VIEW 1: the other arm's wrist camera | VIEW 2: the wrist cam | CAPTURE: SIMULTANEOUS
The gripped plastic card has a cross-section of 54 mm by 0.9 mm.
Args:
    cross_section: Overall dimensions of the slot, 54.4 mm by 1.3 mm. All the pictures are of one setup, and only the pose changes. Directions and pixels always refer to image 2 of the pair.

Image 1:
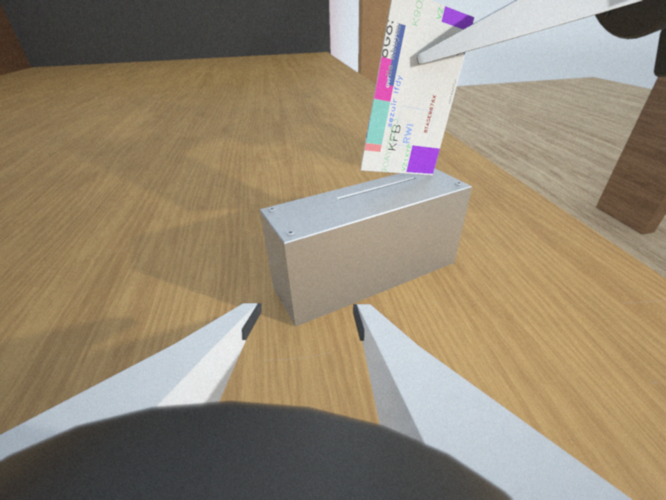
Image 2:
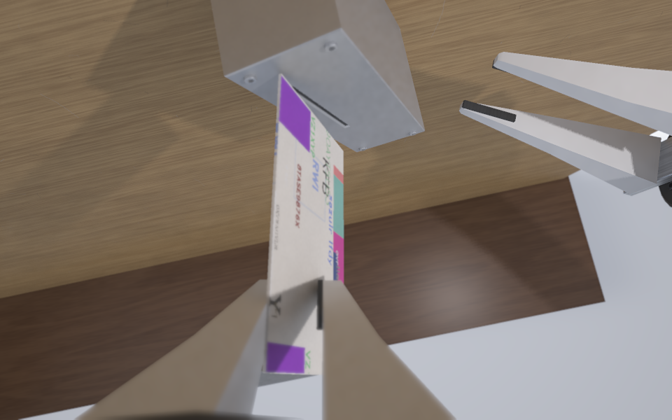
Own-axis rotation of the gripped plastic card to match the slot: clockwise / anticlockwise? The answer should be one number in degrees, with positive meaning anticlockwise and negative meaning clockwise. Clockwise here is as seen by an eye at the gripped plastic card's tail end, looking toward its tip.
2
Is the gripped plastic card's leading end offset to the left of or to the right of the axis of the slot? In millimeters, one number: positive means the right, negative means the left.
-3
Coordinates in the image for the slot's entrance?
(322, 110)
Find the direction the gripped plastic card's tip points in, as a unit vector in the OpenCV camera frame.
[0.00, -0.94, 0.35]

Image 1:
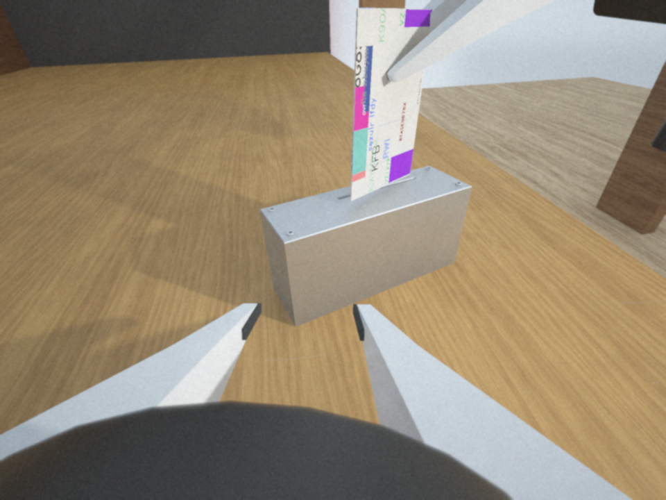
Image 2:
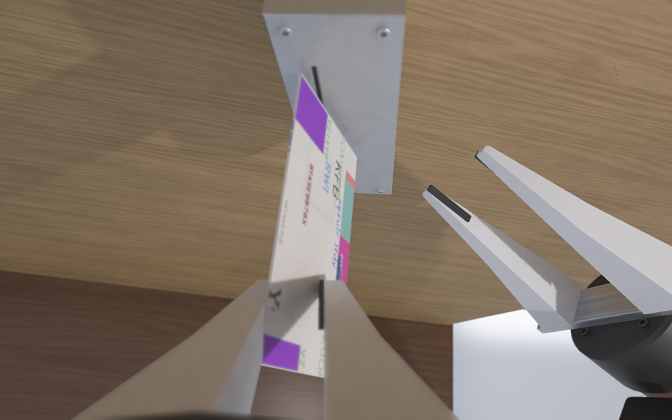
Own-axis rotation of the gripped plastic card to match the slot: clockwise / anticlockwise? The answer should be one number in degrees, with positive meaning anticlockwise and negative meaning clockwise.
-16
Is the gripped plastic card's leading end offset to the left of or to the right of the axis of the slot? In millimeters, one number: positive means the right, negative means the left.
4
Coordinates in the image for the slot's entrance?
(322, 115)
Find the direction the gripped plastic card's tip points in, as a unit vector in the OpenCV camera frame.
[0.09, -0.92, 0.38]

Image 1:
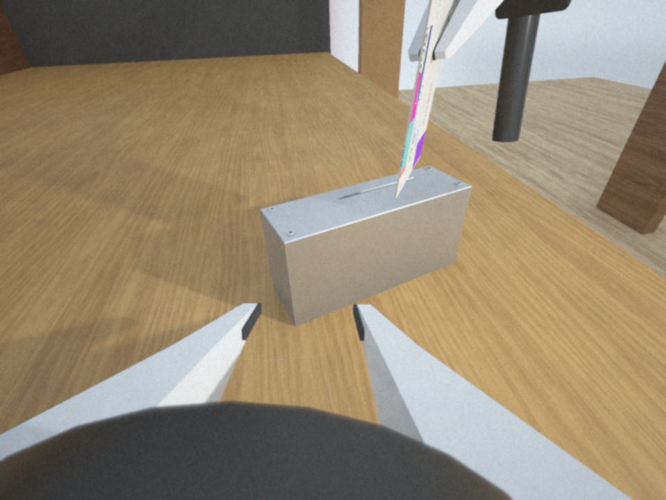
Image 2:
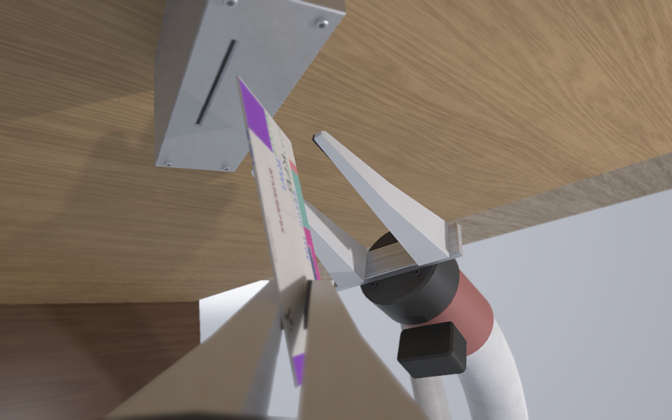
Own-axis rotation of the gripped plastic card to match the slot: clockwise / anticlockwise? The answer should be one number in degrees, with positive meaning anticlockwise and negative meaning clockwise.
-38
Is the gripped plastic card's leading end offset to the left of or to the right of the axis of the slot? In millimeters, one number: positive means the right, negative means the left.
18
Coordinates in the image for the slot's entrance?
(213, 89)
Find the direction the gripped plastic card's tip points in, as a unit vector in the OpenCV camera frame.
[-0.22, -0.94, 0.25]

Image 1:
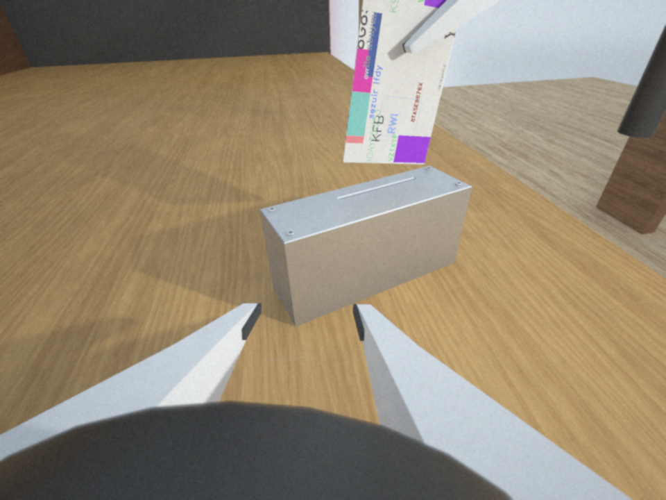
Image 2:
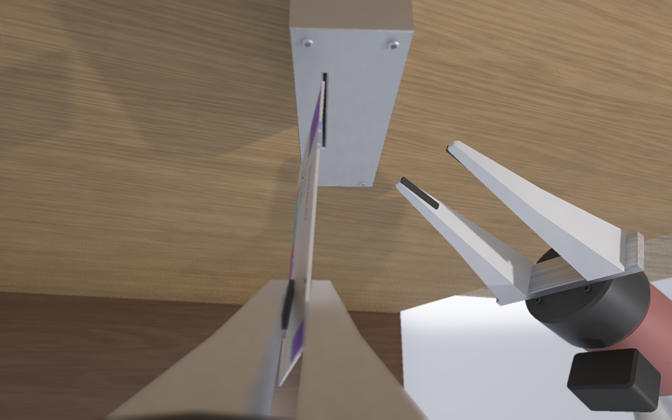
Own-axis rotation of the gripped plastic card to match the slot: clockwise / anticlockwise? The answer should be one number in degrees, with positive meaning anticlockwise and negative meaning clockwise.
10
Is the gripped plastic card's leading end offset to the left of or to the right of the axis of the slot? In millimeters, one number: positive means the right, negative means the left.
-5
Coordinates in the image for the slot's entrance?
(324, 116)
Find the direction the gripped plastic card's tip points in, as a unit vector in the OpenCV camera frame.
[0.04, -0.86, 0.51]

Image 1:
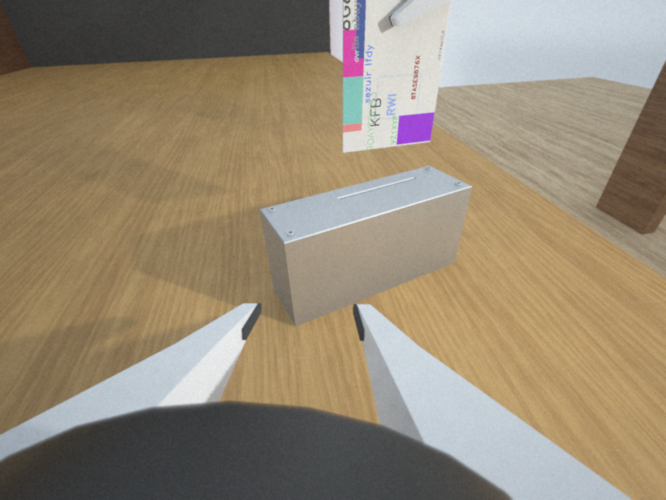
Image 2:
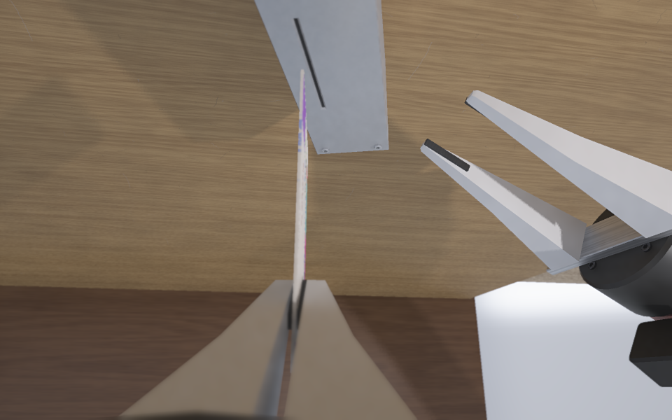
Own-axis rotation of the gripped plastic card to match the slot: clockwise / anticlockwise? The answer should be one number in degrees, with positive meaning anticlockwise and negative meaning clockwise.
10
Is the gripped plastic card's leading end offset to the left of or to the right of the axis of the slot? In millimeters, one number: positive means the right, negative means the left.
-2
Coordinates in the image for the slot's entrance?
(311, 70)
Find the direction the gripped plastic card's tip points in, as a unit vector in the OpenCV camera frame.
[0.00, -0.94, 0.35]
